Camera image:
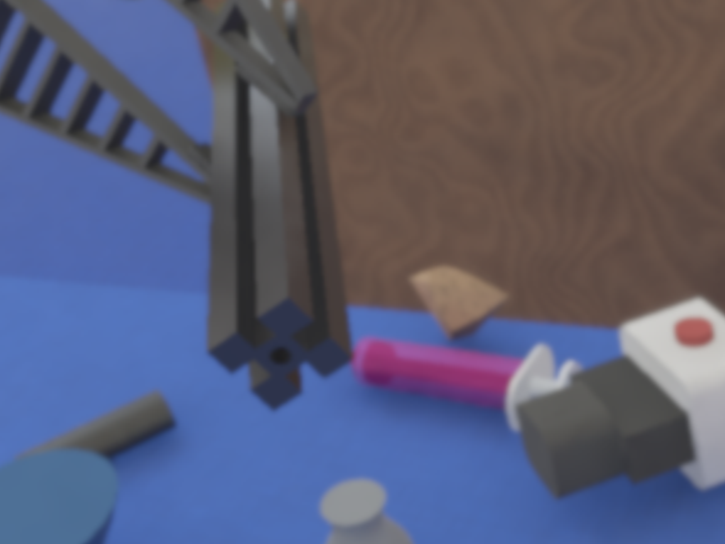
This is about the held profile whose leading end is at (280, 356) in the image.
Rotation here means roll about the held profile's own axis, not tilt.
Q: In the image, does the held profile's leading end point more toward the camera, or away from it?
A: toward
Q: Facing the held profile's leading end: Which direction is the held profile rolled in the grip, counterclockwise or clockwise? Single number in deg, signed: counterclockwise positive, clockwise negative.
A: -23
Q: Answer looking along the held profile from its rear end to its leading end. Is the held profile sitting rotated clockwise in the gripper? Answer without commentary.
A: no
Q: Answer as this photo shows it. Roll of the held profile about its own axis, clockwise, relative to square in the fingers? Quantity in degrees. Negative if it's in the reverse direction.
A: 23
